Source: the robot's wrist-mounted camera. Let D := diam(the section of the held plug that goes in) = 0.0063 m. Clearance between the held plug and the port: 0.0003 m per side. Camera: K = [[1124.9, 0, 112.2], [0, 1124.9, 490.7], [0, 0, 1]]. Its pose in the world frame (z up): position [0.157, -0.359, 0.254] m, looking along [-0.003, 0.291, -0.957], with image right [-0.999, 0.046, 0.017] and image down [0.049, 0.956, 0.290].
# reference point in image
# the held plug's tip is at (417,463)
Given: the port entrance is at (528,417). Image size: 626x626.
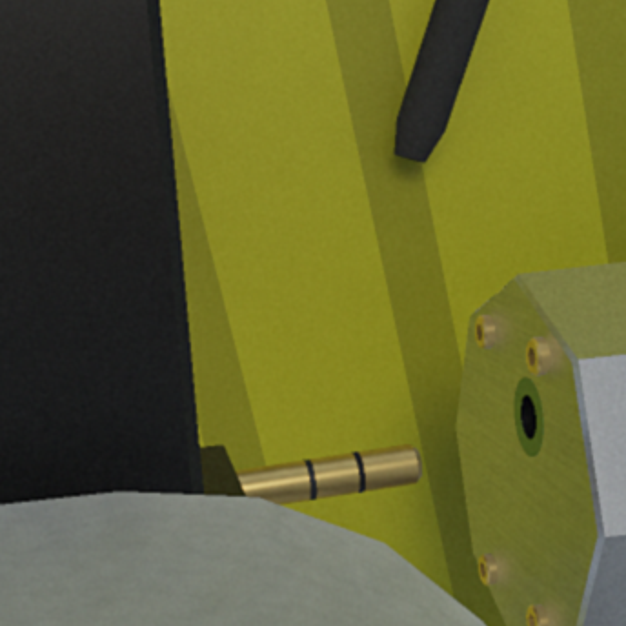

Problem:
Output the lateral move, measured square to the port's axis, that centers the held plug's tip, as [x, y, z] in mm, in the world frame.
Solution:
[0.3, -5.3, 0.0]

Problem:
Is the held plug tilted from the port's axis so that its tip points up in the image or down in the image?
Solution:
up

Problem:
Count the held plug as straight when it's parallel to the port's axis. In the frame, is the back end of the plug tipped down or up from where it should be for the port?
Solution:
down

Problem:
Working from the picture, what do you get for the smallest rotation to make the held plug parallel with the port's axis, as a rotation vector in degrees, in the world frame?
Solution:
[0, 2, -2]

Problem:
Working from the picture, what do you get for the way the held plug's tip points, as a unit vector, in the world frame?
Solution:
[-0.99, -0.10, -0.04]
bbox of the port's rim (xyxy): [520, 394, 537, 439]
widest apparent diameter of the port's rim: 45 px
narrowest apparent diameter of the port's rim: 16 px
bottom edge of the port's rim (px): (530,439)
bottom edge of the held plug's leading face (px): (420,477)
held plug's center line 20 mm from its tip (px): (289,482)
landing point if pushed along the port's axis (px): (528,450)
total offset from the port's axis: 5.4 mm
